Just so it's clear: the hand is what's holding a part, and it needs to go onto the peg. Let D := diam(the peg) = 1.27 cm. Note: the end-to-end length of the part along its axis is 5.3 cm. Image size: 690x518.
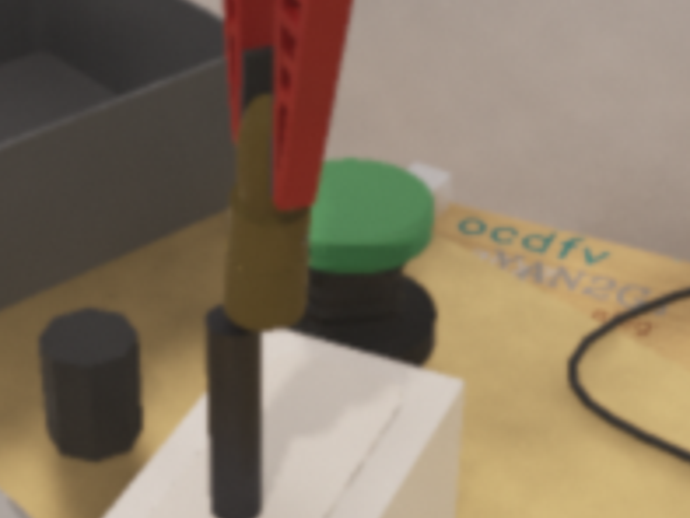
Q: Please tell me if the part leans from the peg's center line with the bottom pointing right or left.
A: left

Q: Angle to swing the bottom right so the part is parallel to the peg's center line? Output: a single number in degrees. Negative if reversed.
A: 3

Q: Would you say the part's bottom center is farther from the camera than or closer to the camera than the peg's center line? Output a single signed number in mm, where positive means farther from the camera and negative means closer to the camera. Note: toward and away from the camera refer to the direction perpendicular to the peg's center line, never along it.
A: 2.5

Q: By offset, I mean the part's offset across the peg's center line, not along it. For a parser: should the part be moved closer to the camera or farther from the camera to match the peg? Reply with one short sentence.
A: It should be moved closer to the camera.

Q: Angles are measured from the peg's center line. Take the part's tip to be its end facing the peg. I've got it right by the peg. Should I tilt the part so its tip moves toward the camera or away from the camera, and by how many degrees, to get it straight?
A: Tip toward the camera, 7°

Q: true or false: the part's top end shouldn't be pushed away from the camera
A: false
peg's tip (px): [233, 319]
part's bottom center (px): [264, 304]
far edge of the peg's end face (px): [233, 302]
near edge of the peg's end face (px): [233, 336]
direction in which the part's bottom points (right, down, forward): [-0.03, 0.75, 0.66]
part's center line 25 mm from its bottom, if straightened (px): [263, 208]
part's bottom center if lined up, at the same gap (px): [232, 311]
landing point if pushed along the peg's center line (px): [264, 312]
